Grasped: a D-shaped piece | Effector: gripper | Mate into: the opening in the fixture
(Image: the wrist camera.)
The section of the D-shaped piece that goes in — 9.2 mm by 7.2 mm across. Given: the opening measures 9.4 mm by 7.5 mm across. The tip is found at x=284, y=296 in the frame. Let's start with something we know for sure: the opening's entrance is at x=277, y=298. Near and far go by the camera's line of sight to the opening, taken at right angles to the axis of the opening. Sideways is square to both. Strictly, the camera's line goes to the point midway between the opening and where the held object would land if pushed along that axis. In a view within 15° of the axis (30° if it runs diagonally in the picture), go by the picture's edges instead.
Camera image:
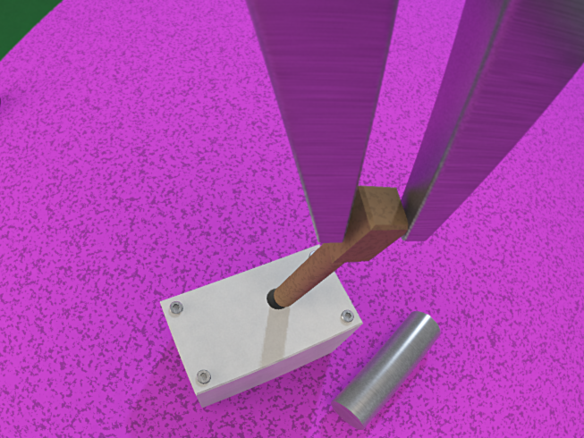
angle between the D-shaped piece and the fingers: 20 degrees
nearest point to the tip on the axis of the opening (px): x=278, y=296
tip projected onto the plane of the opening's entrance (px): x=283, y=298
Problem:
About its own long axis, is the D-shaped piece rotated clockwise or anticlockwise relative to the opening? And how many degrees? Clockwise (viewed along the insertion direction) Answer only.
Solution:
14 degrees clockwise
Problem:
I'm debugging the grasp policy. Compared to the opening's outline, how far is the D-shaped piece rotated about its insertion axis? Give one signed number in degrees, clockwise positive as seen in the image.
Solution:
14°
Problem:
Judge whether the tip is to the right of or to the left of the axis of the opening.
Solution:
right
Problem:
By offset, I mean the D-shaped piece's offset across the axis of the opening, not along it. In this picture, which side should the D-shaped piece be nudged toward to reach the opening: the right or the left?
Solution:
It should be nudged toward the left.
